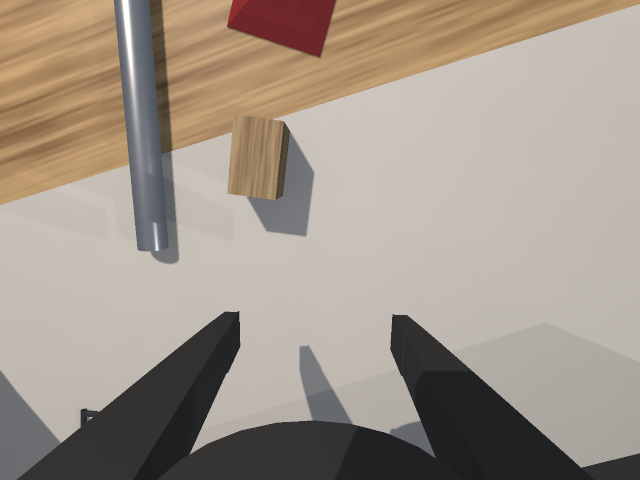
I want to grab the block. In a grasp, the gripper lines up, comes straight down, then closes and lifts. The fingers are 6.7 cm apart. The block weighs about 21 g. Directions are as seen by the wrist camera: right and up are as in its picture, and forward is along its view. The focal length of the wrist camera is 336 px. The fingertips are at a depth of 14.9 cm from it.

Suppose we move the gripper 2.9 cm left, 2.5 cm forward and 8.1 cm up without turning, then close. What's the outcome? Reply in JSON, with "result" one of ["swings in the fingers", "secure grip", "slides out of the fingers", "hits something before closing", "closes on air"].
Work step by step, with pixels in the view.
Open fingertips: (195, 160) and (324, 163)
Their height above the table: 3.0 cm
Way in: clear.
The fingers overlap it by 0.6 cm from their tips.
Width at the pads: 2.5 cm
Once gripped, the pads press on it head-on.
Weight: about 21 g
Center of mass: (261, 159), 0.1 cm horizontally from the middle of where it's gripped
The pads can hold that.
Answer: {"result": "secure grip"}
